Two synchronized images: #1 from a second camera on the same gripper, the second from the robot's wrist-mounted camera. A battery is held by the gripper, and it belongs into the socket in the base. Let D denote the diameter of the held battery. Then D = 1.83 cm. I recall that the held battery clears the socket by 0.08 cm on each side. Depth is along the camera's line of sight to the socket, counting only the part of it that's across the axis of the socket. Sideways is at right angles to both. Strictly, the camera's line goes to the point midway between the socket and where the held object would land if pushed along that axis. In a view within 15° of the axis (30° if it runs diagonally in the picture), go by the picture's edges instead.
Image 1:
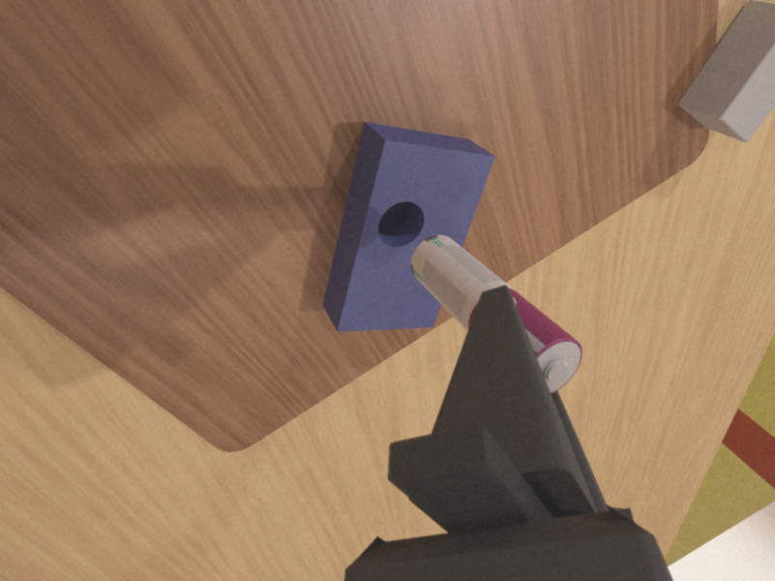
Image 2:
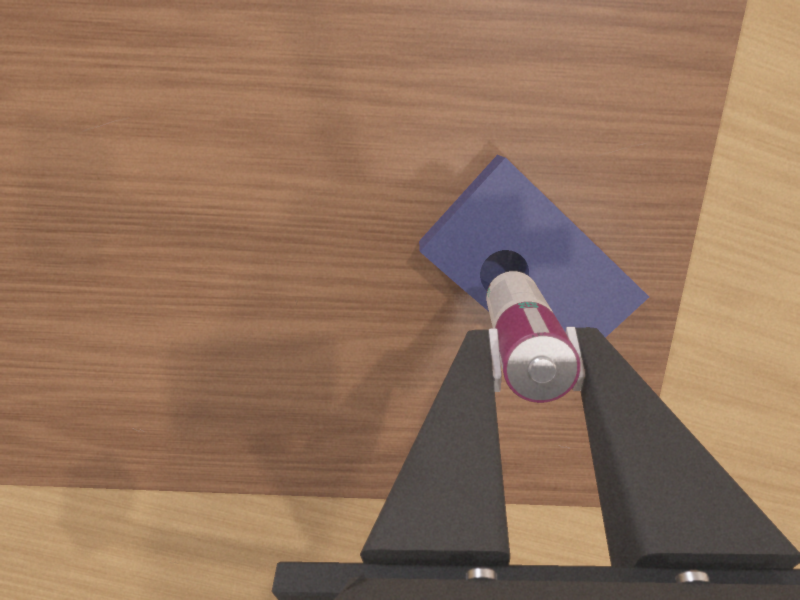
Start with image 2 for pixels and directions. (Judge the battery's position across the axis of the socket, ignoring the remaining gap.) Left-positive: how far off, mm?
1.8 mm
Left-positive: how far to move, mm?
-1.8 mm
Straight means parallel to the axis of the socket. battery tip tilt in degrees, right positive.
2.2
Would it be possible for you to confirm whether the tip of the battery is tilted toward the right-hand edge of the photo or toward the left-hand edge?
It is tilted toward the right-hand edge.
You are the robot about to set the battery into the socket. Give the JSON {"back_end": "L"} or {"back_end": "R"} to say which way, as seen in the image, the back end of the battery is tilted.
{"back_end": "L"}
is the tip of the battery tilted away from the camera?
yes
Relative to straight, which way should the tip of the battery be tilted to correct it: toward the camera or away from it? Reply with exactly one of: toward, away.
toward
